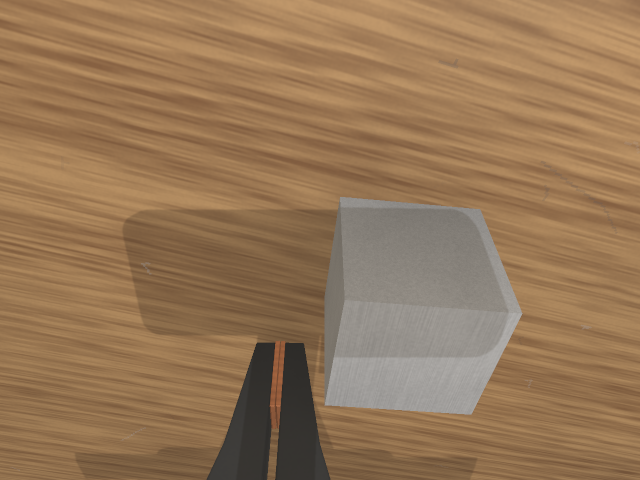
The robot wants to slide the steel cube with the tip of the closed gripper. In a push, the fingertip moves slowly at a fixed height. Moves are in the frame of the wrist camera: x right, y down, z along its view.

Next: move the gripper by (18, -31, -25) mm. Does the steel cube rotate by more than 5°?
Yes

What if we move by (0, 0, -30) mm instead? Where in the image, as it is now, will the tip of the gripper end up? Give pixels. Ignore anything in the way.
(271, 380)

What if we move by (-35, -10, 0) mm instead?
(160, 318)

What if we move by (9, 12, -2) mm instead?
(312, 395)
